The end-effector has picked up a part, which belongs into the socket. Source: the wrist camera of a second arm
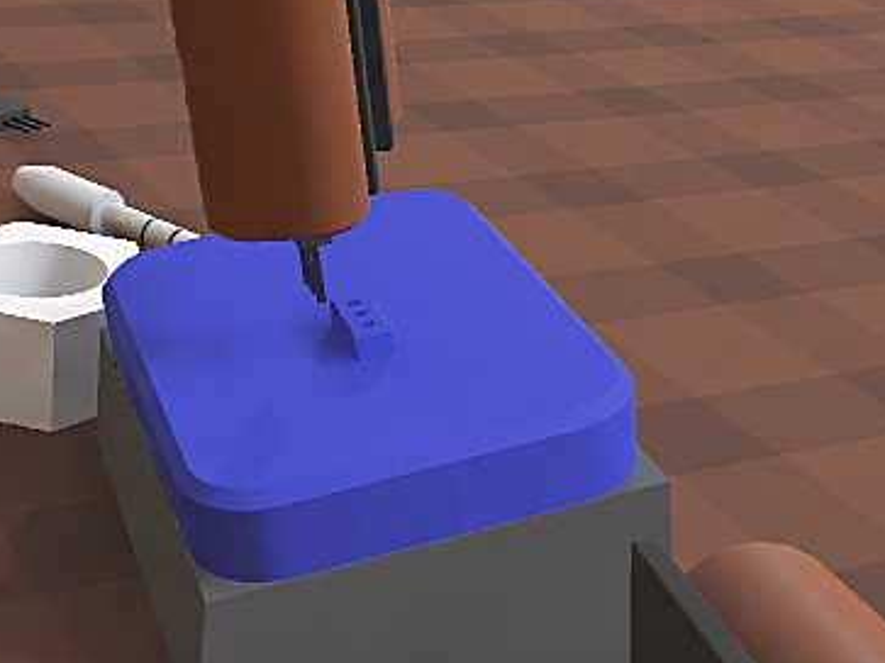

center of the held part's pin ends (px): (315, 292)
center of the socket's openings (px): (359, 312)
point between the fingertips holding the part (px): (309, 173)
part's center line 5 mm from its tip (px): (309, 259)
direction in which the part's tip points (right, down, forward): [0.17, 0.88, 0.44]
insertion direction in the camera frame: [0.15, 0.86, 0.49]
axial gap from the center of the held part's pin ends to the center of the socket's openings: 4.2 mm
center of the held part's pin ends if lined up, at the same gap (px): (356, 285)
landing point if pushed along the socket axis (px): (319, 319)

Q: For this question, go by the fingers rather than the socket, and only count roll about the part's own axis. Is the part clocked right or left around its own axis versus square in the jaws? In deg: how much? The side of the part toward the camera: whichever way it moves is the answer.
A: 26 degrees right

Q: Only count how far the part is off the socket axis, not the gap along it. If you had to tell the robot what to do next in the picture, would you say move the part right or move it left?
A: I'd say move it right.

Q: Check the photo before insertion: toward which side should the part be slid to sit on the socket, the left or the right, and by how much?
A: The right, 5.7 mm

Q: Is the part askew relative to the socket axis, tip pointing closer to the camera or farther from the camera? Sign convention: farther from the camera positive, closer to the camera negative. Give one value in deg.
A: -3
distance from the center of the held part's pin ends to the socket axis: 5.7 mm
